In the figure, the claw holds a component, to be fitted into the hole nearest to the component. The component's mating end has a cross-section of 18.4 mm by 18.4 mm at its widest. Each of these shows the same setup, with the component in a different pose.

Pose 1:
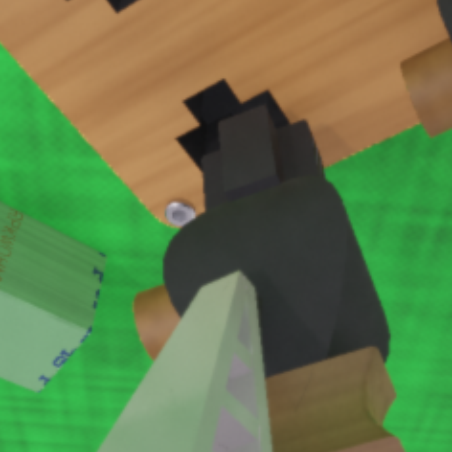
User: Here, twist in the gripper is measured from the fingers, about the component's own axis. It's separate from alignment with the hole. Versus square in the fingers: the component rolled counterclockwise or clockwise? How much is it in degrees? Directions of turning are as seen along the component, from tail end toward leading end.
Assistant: Clockwise, 10°
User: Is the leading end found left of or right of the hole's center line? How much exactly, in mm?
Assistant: Right, 5 mm
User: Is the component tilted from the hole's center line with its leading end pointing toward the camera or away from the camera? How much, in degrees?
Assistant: 0°
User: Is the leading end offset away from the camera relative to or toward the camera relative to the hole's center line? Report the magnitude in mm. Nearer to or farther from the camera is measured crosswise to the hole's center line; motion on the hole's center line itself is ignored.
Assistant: 0 mm

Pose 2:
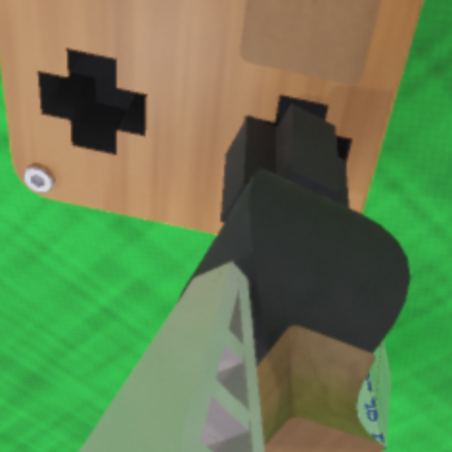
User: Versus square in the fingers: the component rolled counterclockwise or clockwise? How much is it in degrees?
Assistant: Counterclockwise, 32°
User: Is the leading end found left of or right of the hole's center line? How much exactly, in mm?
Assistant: Left, 1 mm
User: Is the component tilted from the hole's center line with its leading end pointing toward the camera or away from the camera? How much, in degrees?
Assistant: 0°
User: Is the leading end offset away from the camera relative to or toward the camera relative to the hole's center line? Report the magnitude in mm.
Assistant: Toward, 2 mm

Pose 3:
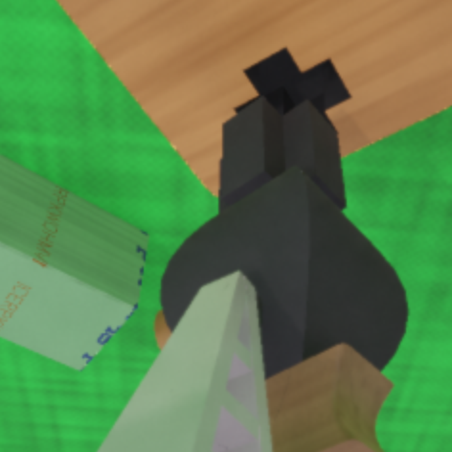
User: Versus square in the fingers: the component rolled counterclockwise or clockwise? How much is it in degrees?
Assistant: Counterclockwise, 8°
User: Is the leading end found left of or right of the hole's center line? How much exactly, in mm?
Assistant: Left, 2 mm
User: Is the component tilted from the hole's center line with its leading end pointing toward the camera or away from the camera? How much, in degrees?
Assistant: Toward, 4°
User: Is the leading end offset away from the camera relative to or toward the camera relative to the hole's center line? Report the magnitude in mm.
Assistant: Away, 1 mm

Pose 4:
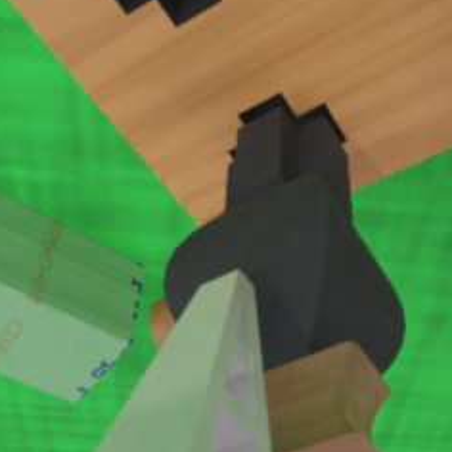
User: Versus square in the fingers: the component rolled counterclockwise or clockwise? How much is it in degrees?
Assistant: 0°
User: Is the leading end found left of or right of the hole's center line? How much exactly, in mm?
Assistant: 0 mm
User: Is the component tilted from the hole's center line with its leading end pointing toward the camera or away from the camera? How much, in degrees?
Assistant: 0°
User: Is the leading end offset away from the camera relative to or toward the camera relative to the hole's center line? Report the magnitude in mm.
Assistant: 0 mm

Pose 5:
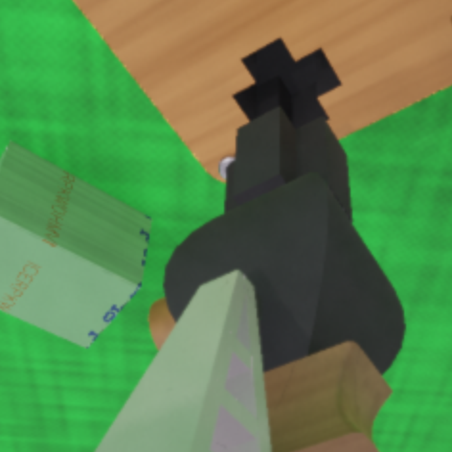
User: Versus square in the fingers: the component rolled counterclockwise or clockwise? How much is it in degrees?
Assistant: 0°
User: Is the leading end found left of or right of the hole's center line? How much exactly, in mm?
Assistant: 0 mm
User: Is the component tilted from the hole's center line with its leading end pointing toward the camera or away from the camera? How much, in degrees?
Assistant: 0°
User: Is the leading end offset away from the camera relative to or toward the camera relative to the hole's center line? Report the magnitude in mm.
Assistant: 0 mm

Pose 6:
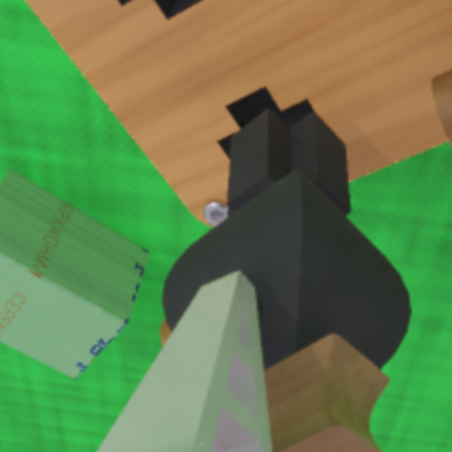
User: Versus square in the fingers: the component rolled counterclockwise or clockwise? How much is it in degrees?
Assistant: Counterclockwise, 11°
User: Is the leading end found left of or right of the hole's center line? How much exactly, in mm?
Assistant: Right, 3 mm
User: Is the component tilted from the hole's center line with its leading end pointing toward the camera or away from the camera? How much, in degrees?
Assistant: 0°
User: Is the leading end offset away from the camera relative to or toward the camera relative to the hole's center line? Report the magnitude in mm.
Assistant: Toward, 4 mm

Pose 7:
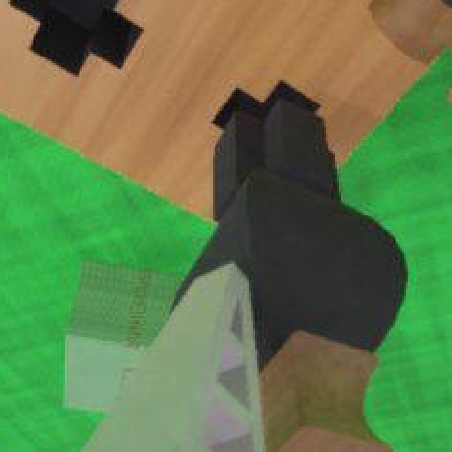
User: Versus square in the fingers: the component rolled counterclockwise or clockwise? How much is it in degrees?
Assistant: Counterclockwise, 32°
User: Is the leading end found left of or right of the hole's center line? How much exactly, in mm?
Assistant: Right, 1 mm
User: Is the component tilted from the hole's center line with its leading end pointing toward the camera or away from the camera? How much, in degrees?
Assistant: Toward, 2°
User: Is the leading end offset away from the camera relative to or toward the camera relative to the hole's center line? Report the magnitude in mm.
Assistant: Toward, 2 mm

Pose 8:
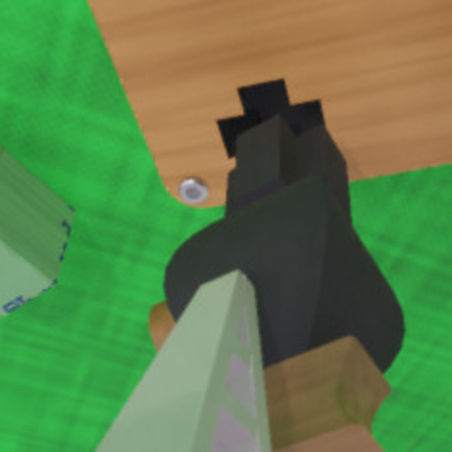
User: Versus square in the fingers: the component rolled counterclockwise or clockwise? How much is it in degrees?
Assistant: 0°
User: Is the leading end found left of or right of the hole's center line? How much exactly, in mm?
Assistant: Right, 2 mm
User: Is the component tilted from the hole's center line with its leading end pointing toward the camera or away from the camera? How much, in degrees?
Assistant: Away, 2°
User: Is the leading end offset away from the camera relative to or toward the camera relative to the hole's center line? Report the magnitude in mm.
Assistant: Toward, 1 mm
